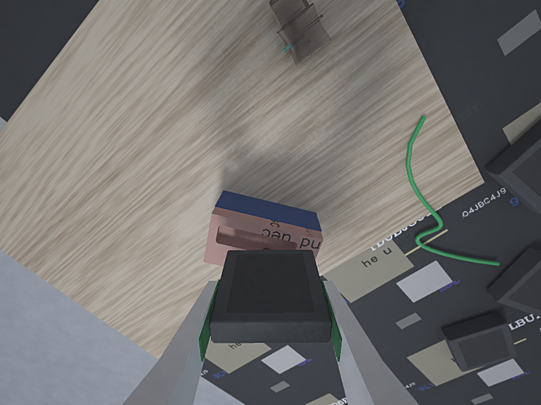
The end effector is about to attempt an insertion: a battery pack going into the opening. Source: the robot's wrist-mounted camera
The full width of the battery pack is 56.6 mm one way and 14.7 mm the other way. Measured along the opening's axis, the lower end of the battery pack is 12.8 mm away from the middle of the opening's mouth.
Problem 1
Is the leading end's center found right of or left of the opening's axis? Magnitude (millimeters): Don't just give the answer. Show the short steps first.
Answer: Leading end at [270, 258], opening at [256, 243]
Gap along the axis ≈ 12.8 mm
Pushed straight in, it lands at [270, 247]
Its miss has a component of 14.6 px right
Scale that way ≈ 1.4 px/mm
Offset = 14.6 / 1.4 = 10.4 mm
Answer: 10.4 mm right
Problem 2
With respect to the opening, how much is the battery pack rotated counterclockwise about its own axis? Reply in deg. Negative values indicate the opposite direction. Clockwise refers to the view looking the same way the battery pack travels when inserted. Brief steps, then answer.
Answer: Across its leading end, its midline runs from [228, 258] to [311, 258]
Matched to the opening, that would run from [229, 250] to [309, 266]
So it's rolled about 14° counterclockwise
Answer: 14
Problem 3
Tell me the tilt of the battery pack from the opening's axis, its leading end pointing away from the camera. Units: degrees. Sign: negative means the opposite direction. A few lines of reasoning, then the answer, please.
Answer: If it were straight, the battery pack would be seen about 37° from end-on
It's seen about 37° from end-on
Its rear end leans 37 - 37 = 0°
Answer: 0
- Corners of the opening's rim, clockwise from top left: [218, 224], [298, 243], [292, 260], [215, 242]
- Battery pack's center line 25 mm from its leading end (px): [270, 285]
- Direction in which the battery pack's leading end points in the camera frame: [-0.01, -0.41, 0.91]
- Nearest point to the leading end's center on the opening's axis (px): [254, 253]
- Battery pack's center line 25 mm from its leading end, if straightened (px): [268, 285]
